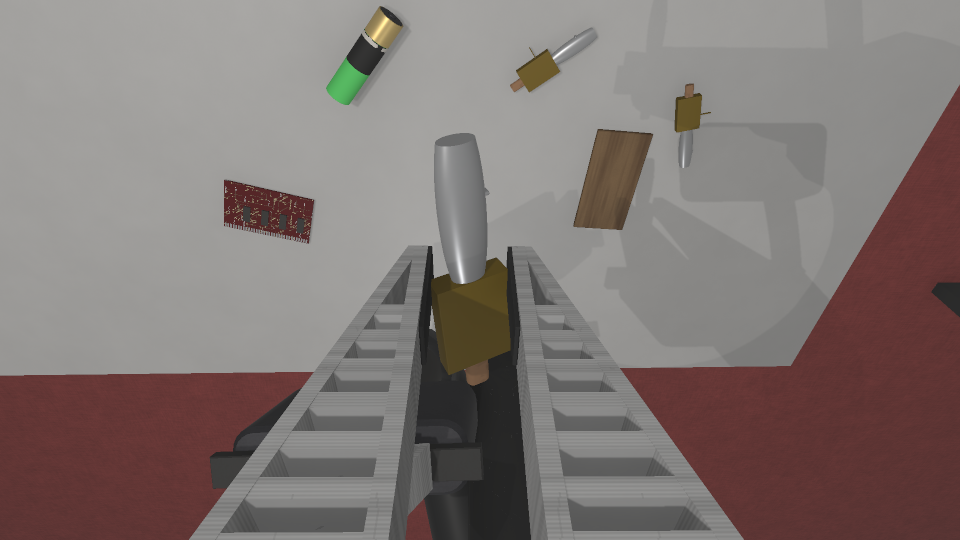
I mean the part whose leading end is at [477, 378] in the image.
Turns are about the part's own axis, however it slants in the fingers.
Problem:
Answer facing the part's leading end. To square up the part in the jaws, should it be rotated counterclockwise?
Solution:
Yes

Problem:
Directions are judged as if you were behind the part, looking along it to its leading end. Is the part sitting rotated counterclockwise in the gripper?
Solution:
Yes

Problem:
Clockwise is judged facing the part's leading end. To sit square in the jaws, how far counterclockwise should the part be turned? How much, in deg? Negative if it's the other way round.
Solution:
25

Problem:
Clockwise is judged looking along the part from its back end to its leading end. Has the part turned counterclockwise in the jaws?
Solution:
Yes
